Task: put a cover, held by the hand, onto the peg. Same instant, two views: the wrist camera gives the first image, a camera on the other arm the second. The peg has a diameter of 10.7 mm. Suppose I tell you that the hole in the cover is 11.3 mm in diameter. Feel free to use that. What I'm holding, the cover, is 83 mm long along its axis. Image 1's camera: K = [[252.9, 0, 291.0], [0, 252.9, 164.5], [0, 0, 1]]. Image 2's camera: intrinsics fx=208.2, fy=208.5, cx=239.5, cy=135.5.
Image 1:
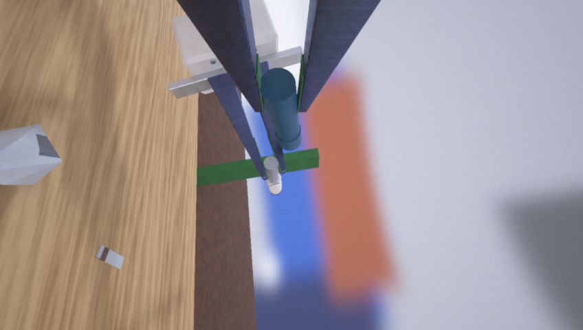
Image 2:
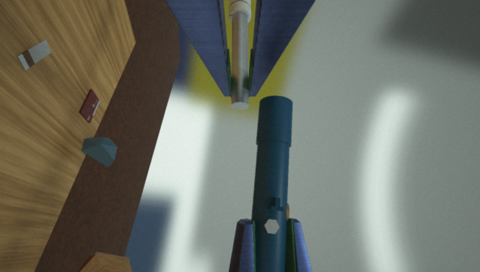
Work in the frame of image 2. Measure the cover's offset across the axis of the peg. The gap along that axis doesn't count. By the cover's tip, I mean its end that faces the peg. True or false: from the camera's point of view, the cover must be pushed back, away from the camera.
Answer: True
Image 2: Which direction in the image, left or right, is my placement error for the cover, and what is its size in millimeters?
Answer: Right, 20 mm
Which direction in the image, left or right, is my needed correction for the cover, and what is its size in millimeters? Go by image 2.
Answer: Left, 20 mm
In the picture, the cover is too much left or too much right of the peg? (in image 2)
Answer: Too much right
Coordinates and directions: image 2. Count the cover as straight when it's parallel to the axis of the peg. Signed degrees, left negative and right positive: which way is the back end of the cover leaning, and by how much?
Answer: -6°
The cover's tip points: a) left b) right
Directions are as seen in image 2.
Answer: b
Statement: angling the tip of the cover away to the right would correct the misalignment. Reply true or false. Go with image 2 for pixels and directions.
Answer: false
